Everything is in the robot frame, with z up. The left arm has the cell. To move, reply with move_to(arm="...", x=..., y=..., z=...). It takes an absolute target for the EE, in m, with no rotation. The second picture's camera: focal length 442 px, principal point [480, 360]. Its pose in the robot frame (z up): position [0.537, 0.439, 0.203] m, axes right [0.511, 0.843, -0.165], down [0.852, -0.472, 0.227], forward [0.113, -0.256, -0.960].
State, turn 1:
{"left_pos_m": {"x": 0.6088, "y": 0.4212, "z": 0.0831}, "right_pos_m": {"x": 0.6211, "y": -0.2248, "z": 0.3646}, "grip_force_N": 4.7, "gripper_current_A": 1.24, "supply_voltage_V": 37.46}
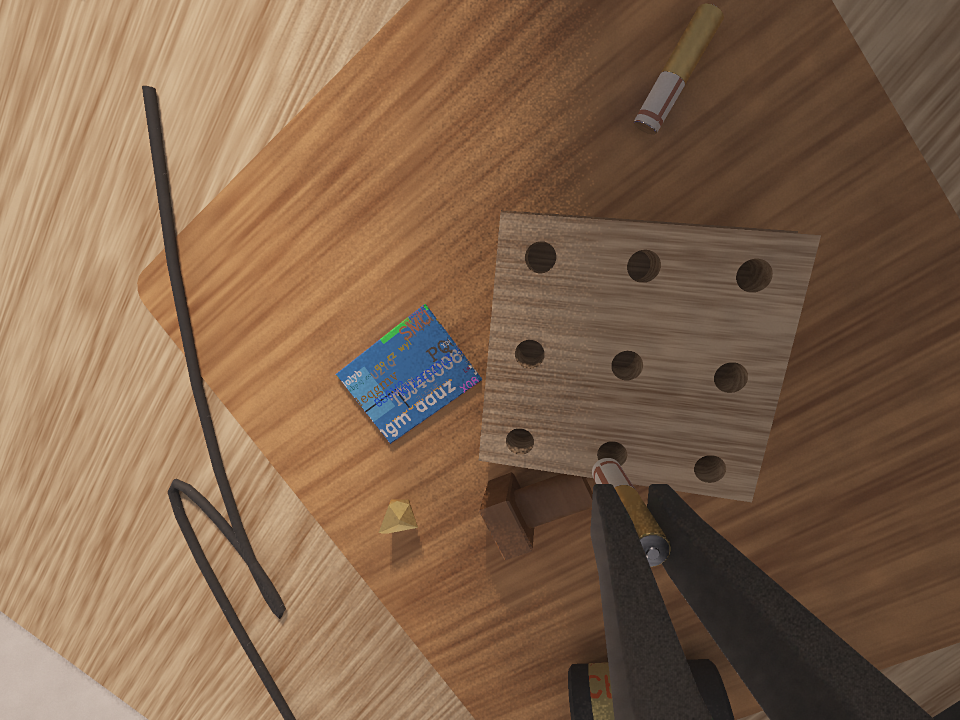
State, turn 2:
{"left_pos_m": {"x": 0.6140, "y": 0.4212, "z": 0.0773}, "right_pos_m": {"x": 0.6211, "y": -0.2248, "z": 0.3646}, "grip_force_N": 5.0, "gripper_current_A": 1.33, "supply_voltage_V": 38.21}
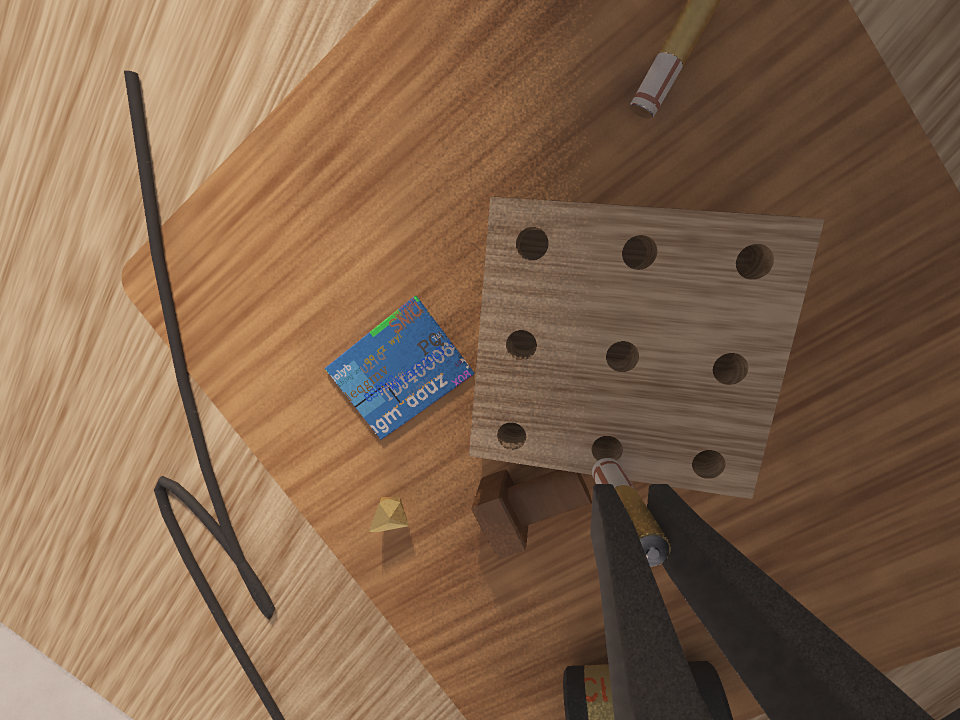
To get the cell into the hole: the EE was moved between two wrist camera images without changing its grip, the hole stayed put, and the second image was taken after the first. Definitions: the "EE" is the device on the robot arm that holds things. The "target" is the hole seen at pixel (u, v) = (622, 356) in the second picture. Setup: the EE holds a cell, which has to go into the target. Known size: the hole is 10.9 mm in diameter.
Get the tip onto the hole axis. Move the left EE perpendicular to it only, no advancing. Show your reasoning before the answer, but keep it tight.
Now at {"x": 0.6140, "y": 0.4212, "z": 0.0773}
Move by {"x": -0.0341, "y": 0.0242, "z": 0.0000}
x: 0.6140 - 0.0341 = 0.5799
y: 0.4212 + 0.0242 = 0.4454
z: 0.0773 + 0.0000 = 0.0773
=> move_to(arm="left", x=0.5799, y=0.4454, z=0.0773)

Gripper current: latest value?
1.33 A

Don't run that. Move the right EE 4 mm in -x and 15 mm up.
move_to(arm="right", x=0.6171, y=-0.2248, z=0.3796)
